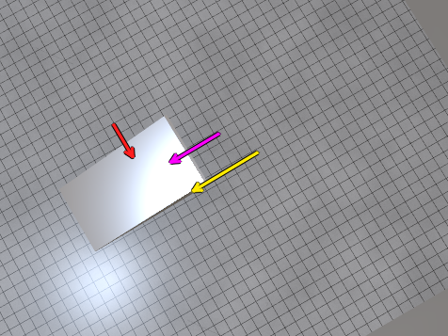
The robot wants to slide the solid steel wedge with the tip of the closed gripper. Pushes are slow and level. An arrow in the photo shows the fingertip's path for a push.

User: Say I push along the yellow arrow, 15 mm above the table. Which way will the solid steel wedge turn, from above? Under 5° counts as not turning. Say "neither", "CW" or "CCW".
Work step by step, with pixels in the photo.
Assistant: The push goes from (257, 152) to (193, 190).
In the photo, it goes mostly left.
The center of mass is at (145, 177).
The push's line passes below the center of mass.
Pushing left, below the center of mass, turns it clockwise.
Answer: CW
